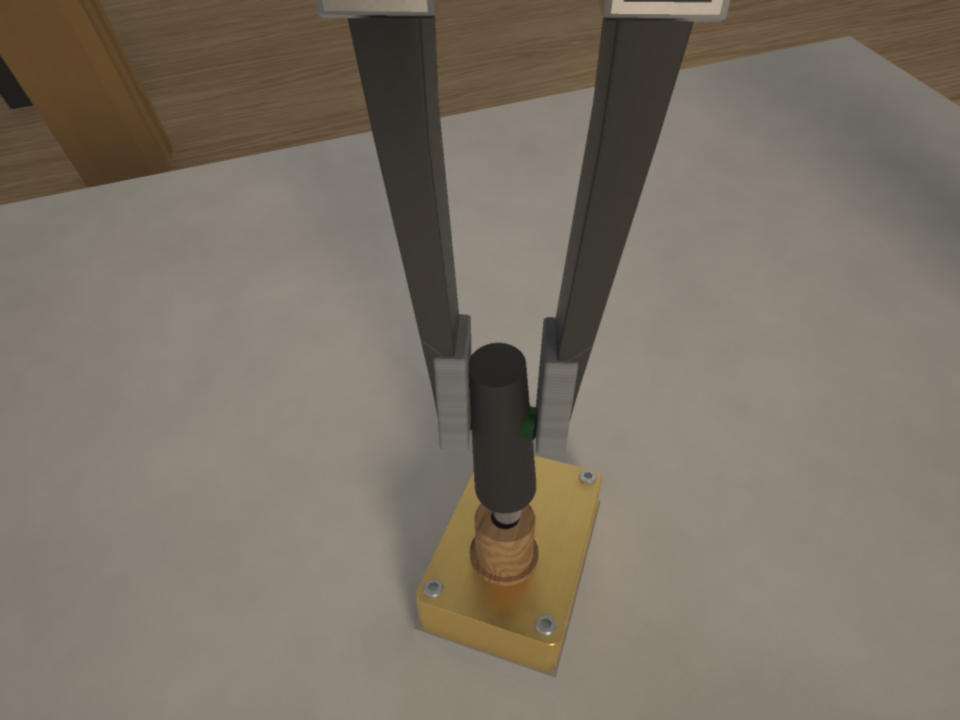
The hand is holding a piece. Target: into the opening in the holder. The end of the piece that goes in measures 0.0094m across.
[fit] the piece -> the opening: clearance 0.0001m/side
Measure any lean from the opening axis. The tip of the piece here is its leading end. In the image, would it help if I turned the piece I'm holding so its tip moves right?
No
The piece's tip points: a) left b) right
b
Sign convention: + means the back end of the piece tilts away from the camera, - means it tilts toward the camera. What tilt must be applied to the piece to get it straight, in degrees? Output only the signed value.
+12
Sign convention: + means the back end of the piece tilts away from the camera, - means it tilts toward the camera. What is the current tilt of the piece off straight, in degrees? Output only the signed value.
-12
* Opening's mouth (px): x=505, y=517
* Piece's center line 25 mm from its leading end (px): x=504, y=474
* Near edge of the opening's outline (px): x=504, y=529
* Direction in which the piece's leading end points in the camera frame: [0.07, 0.63, 0.78]
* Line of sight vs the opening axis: 37 degrees
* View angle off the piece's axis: 26 degrees
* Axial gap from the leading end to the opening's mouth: 1.8 mm
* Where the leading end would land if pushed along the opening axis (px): x=507, y=514
